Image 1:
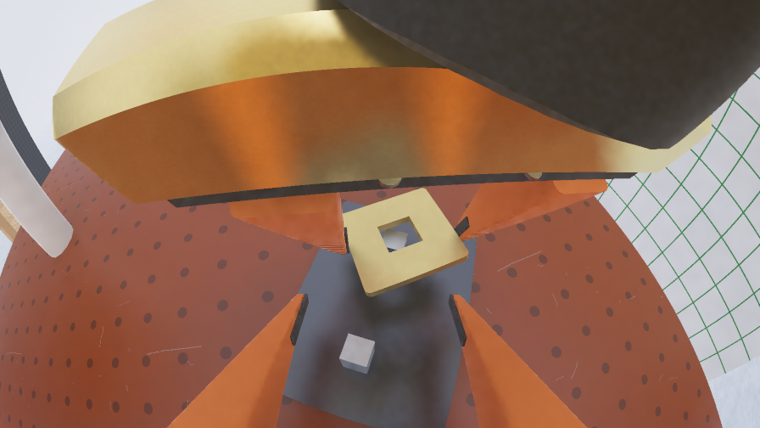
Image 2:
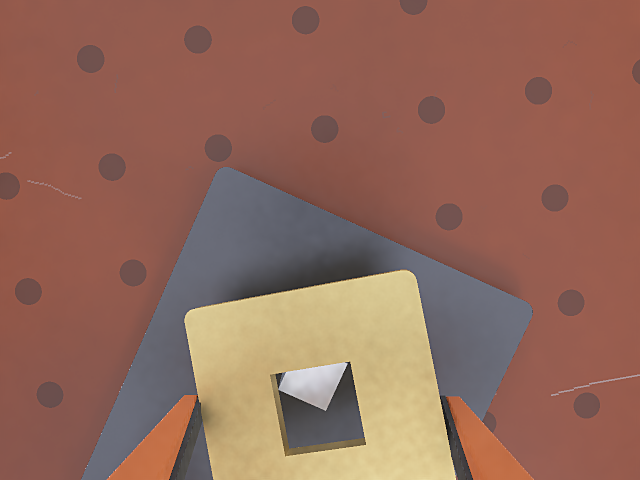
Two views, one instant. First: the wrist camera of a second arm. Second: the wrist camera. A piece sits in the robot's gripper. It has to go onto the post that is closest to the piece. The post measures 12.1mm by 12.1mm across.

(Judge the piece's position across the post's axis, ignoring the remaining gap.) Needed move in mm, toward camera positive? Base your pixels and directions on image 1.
-3.4 mm

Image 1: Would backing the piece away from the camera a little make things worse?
No

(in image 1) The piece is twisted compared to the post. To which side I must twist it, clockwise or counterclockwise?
Clockwise

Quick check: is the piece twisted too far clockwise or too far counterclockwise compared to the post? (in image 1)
counterclockwise

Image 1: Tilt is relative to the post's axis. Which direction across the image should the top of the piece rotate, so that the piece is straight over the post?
Right

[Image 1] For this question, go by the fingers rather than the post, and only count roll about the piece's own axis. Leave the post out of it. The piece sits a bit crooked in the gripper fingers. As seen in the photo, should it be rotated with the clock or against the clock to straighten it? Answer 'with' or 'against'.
with

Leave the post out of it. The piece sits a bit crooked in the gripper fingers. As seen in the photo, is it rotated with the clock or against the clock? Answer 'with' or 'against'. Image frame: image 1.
against

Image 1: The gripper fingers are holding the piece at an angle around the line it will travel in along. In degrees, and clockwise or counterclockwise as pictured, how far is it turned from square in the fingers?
11 degrees, counterclockwise

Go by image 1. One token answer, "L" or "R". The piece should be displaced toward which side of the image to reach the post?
L

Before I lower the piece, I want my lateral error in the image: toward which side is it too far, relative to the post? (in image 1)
The right.
